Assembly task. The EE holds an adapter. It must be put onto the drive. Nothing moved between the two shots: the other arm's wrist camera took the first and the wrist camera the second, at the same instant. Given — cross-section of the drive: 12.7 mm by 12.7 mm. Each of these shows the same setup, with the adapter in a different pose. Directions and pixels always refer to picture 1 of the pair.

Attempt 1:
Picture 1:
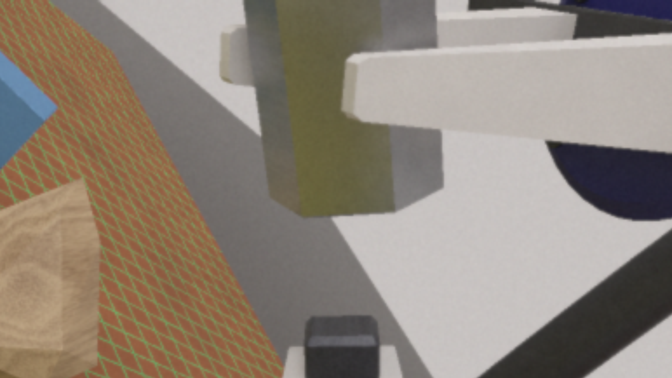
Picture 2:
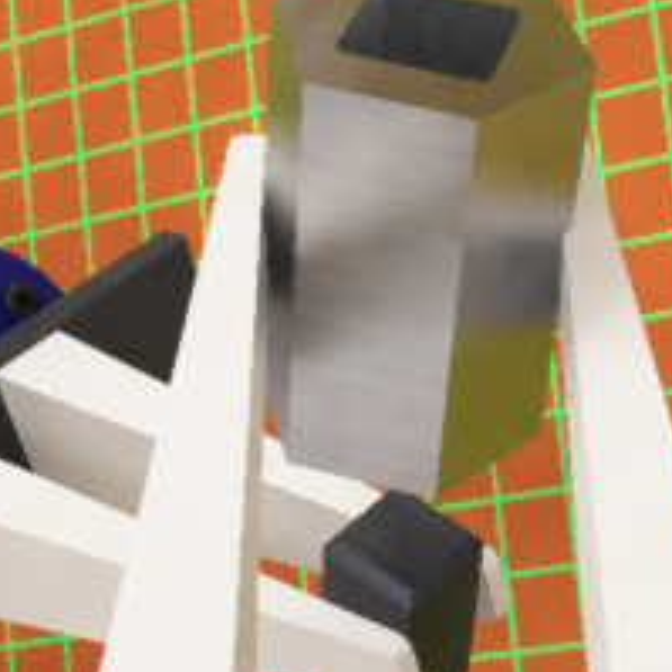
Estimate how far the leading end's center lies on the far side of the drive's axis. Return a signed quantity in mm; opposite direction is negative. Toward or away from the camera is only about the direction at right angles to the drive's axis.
-0.1
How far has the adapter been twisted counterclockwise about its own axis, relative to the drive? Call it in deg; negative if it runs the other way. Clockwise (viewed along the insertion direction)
23
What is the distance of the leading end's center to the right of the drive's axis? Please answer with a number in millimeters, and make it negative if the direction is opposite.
2.7
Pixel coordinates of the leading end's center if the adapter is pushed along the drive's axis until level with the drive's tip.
[357, 325]

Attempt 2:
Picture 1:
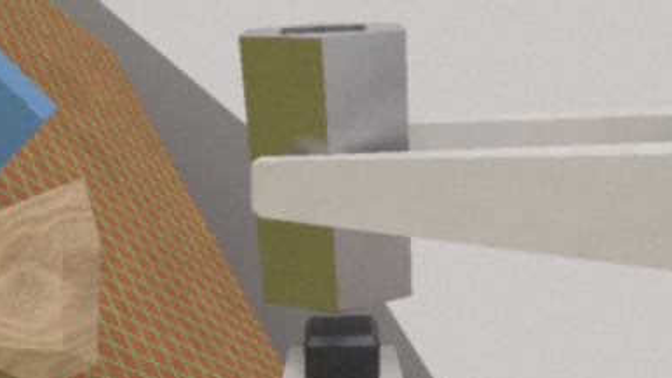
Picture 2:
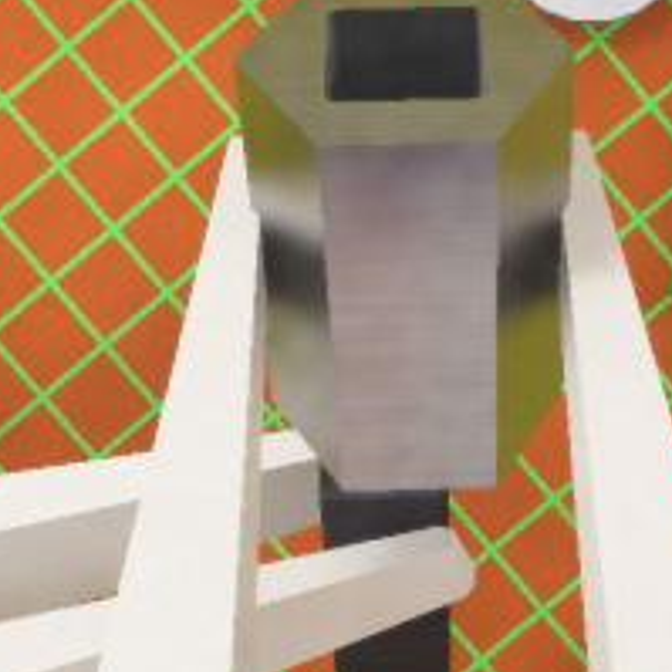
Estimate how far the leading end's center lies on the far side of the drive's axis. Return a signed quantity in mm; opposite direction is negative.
3.6
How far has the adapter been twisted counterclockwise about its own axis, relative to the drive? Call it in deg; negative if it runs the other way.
0
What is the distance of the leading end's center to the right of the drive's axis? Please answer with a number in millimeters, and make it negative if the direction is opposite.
-0.4
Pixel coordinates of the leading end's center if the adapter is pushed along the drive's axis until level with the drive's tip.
[338, 318]

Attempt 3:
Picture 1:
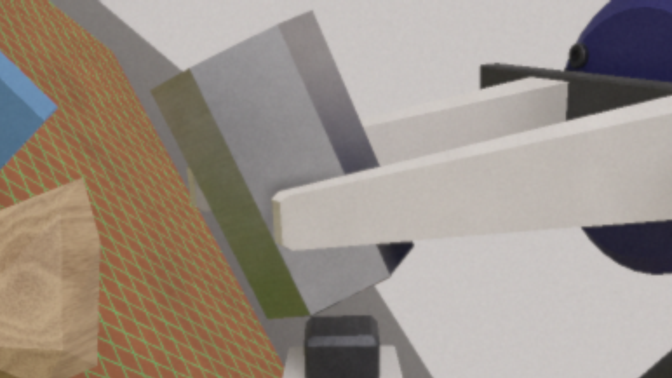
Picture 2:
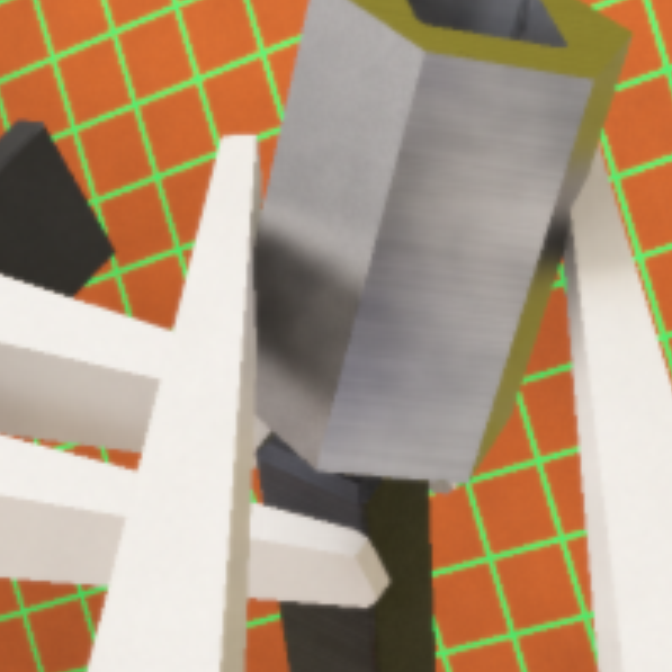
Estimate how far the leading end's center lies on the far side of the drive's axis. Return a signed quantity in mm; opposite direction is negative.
3.8
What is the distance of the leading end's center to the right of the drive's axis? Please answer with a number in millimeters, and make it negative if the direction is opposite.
0.1
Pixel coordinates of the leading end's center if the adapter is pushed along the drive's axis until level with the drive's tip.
[342, 318]

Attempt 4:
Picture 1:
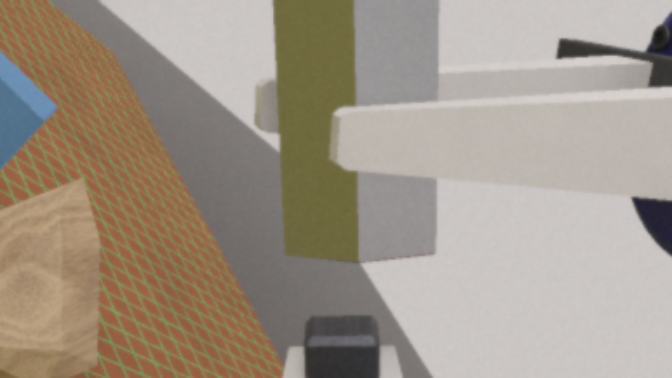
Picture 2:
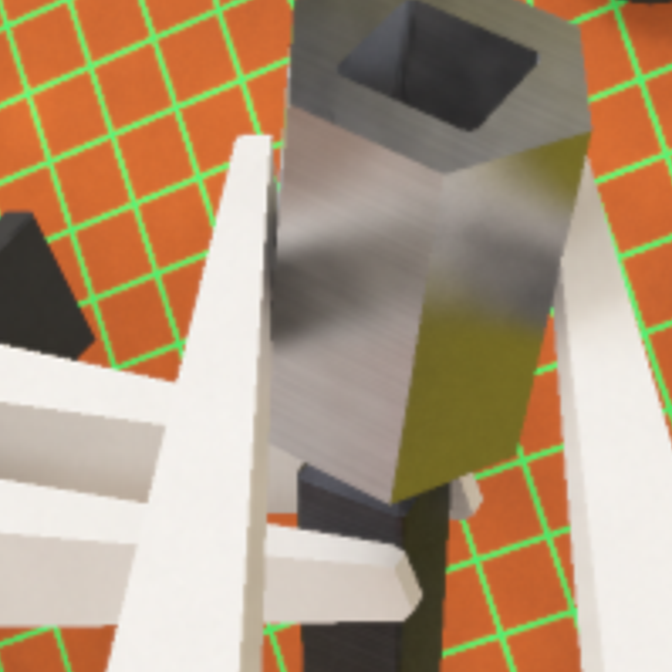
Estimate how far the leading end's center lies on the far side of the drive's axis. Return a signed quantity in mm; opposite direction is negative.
3.1
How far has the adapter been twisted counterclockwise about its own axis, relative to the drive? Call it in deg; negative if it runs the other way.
-3
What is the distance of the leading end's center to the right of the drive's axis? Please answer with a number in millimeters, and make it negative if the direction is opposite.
3.6
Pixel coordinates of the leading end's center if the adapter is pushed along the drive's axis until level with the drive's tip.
[362, 319]

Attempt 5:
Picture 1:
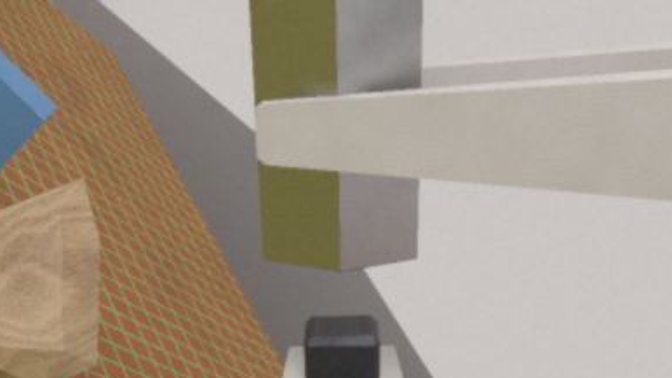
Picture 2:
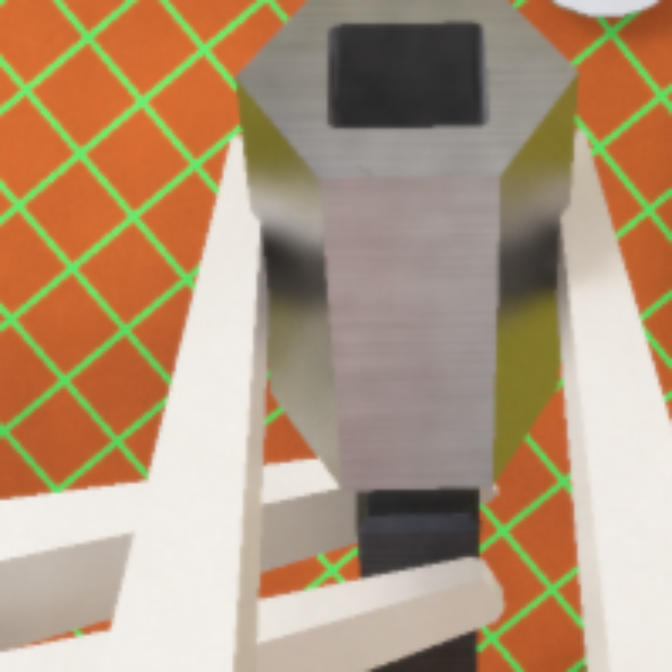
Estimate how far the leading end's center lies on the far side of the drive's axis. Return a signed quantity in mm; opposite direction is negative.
0.0
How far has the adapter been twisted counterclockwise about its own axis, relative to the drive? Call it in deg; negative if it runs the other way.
0
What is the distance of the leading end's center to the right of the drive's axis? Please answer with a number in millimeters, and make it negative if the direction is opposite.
0.0
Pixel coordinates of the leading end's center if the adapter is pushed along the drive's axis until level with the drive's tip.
[341, 325]

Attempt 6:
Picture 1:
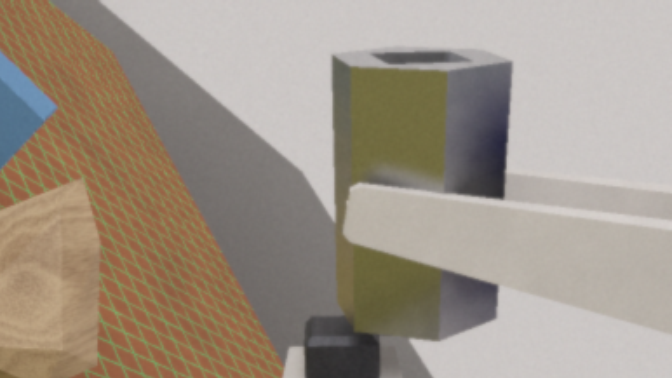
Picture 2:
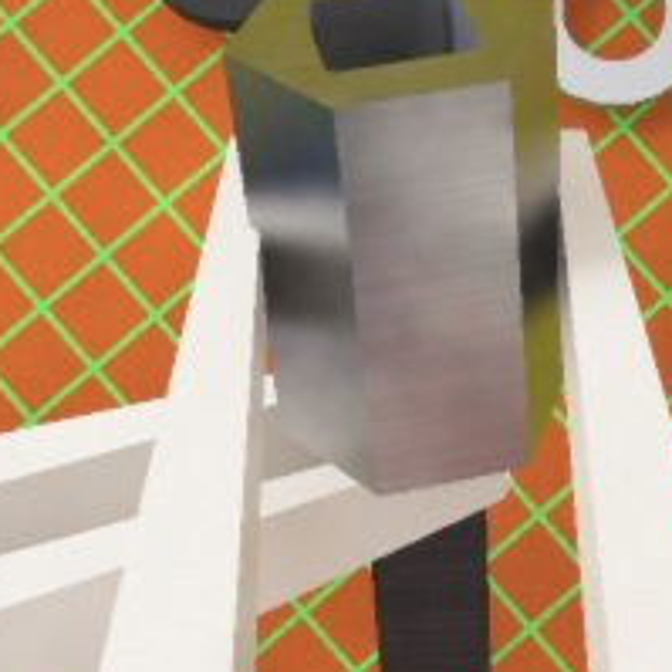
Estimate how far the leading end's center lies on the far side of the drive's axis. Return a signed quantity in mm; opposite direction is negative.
1.2
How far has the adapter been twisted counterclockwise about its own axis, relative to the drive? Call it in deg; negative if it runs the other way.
11
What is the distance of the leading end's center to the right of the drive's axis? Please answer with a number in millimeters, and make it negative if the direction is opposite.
12.6
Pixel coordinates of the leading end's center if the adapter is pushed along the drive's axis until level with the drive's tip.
[414, 323]
